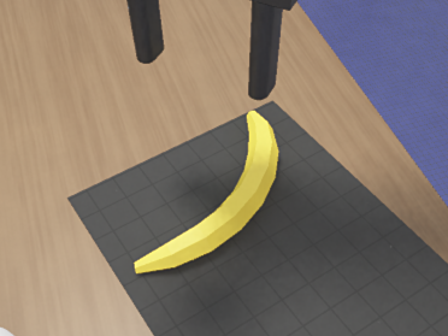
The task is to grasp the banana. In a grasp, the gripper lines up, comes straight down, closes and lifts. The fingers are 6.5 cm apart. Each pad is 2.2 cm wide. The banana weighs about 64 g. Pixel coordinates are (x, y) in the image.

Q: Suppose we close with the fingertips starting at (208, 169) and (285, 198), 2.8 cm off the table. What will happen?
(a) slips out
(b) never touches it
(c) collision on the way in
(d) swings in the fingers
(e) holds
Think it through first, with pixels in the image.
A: Way in: clear.
Between the pads: nothing. They close 0.6 cm short of it.
Answer: b
